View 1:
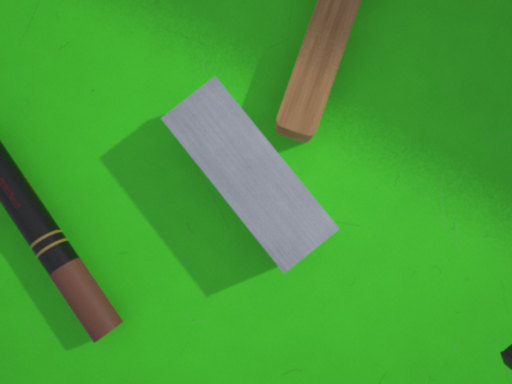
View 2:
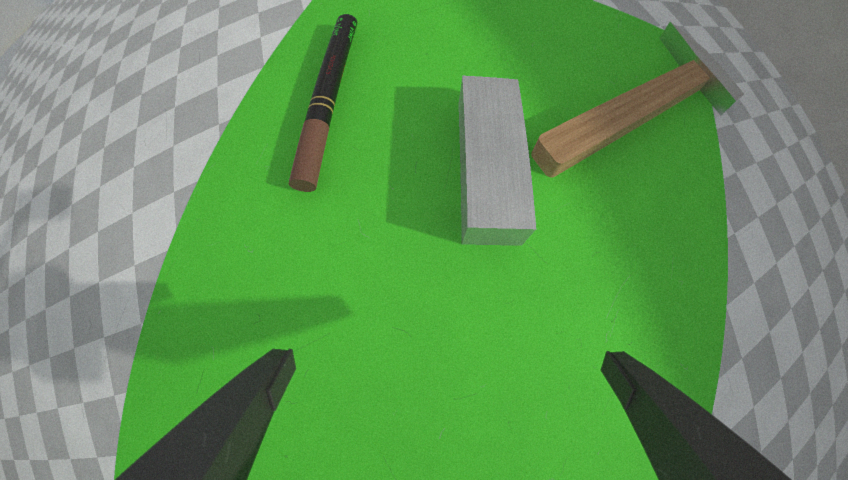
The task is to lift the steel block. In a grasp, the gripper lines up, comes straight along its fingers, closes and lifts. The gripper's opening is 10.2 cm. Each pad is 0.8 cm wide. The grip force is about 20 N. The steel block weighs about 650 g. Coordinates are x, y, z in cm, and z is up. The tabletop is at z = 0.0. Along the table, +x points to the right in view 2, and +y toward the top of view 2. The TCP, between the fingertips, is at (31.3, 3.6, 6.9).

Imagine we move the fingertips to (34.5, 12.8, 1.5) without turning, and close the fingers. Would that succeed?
Yes.

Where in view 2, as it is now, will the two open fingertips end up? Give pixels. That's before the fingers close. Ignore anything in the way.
(405, 176) and (589, 184)

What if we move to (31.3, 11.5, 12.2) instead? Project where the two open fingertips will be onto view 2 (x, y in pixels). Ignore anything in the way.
(269, 42) and (639, 60)

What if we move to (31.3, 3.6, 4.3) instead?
(317, 357) and (572, 360)
